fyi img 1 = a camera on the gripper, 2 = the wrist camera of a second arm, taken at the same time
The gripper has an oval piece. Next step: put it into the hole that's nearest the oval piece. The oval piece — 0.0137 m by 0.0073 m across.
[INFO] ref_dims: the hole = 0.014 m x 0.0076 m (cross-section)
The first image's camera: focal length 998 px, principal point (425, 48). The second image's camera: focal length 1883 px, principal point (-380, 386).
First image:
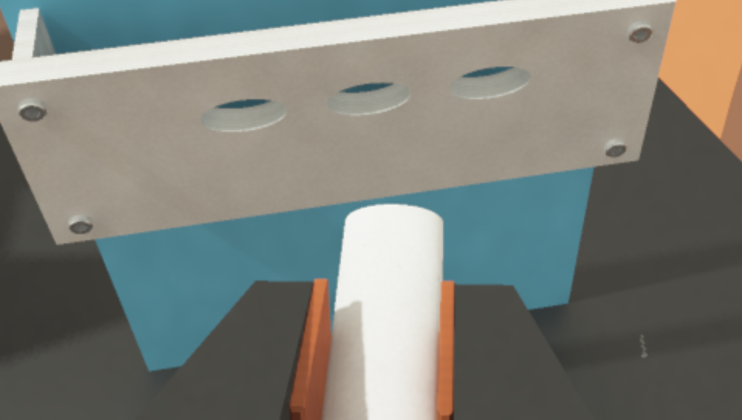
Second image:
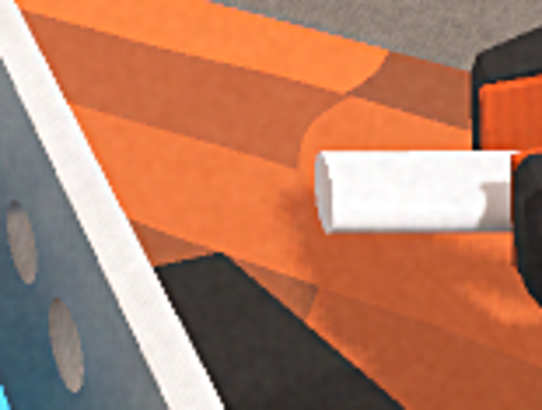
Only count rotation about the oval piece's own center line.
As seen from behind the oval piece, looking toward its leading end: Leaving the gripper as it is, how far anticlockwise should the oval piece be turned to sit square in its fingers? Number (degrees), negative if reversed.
0
